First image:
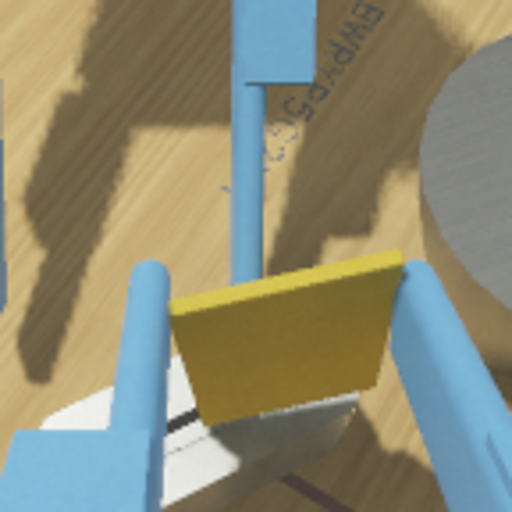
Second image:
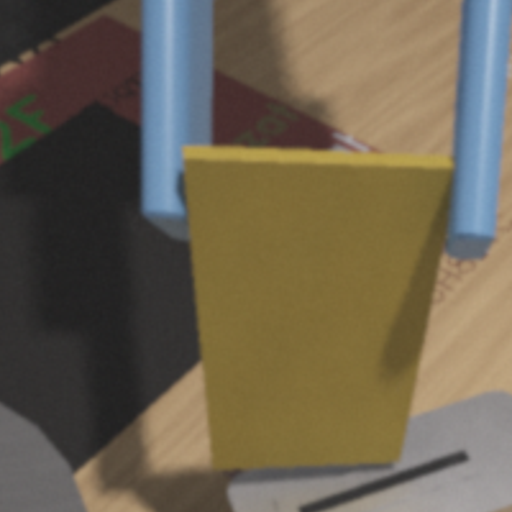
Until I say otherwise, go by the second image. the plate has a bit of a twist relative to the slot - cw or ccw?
cw
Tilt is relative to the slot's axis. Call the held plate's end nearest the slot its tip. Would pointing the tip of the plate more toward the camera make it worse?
Yes
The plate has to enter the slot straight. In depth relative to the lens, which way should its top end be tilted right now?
Toward the lens
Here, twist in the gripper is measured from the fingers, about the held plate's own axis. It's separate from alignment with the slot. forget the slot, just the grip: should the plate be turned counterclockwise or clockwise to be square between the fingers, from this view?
clockwise
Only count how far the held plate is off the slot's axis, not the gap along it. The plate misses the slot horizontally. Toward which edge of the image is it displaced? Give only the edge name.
left
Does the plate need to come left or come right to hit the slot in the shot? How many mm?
Right, 17.8 mm
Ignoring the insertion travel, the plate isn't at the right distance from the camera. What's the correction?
Bring it closer to the camera.
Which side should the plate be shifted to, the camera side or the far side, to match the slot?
The camera side, 2.8 mm.
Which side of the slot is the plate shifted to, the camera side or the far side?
The far side, 2.8 mm.
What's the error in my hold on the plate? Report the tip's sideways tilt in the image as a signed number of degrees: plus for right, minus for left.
-6°
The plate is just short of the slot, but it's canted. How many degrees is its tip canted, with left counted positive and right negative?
+6°
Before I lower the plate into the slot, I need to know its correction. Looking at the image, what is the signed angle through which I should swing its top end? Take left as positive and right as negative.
6°
